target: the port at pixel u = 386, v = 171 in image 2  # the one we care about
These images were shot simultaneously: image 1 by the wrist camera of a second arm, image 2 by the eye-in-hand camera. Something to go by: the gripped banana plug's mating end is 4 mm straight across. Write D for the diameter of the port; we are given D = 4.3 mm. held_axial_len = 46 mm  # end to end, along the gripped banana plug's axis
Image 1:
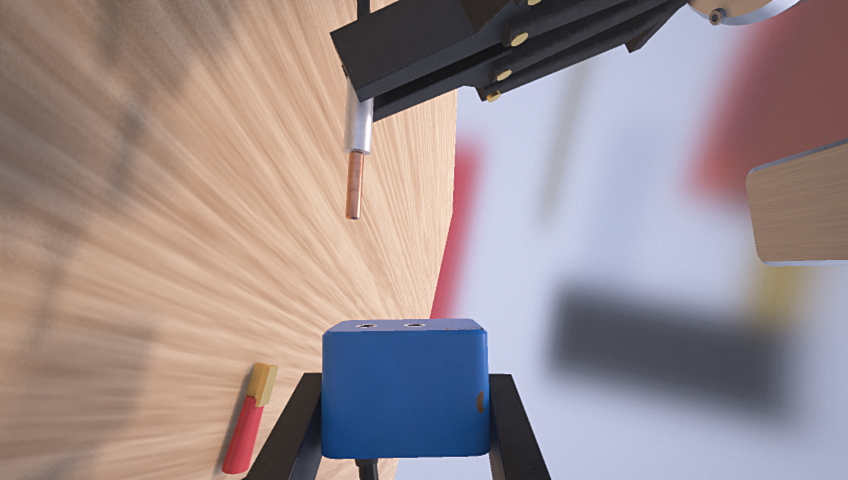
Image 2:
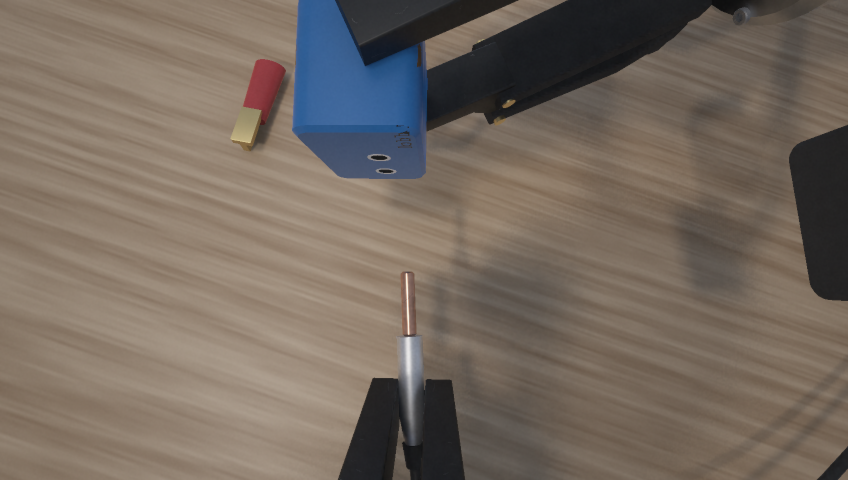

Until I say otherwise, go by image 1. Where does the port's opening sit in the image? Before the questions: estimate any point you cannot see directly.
(366, 326)
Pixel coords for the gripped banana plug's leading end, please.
(352, 219)
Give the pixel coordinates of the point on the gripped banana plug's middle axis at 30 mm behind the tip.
(359, 107)
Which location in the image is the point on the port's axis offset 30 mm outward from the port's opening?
(366, 217)
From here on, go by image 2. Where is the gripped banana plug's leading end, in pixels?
(407, 271)
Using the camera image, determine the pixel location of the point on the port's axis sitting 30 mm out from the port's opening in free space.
(383, 276)
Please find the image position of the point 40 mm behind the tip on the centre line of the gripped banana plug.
(412, 419)
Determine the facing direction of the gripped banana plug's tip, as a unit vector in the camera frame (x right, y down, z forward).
[-0.04, -0.99, 0.15]
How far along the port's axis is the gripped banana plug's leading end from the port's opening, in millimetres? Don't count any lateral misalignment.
28.6 mm
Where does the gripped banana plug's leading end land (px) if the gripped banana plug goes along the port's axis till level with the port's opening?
(409, 173)
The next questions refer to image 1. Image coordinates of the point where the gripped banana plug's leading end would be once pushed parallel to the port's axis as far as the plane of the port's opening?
(352, 329)
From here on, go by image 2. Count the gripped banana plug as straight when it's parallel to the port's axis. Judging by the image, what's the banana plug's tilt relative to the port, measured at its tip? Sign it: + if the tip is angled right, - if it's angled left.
-3°
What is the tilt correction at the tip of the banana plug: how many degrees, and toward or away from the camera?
4° toward the camera
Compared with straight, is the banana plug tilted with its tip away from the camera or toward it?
It's tilted with its tip away from the camera.
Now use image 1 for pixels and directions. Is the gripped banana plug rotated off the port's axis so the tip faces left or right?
left
